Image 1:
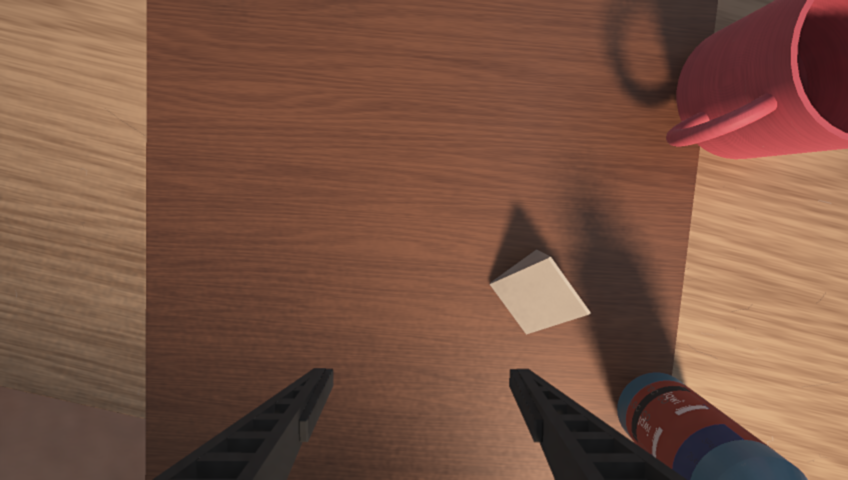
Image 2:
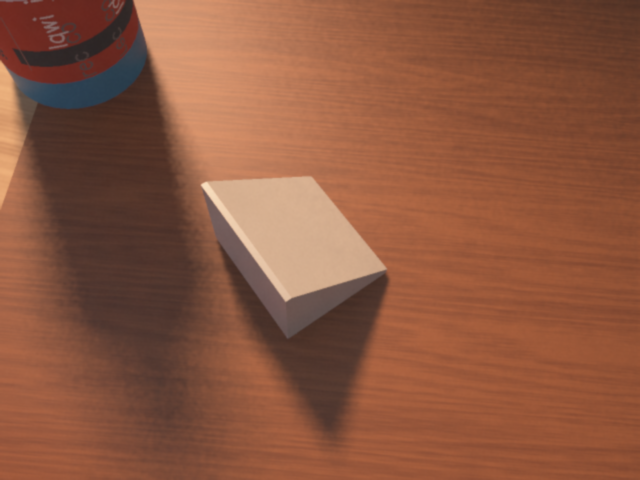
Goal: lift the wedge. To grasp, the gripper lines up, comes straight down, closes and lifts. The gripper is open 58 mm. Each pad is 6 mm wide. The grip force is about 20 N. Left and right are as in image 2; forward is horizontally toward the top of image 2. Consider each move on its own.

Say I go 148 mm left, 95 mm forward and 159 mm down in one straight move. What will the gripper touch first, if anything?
The bottle

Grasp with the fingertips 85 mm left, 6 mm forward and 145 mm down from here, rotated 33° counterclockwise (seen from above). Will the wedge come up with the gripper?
No.
